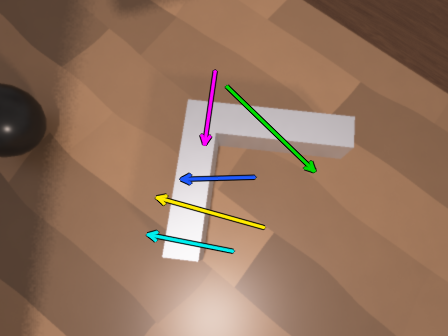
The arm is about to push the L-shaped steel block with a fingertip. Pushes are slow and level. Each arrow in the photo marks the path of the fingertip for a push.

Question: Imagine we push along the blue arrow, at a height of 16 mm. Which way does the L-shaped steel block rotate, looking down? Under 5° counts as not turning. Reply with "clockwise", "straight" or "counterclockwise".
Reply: clockwise
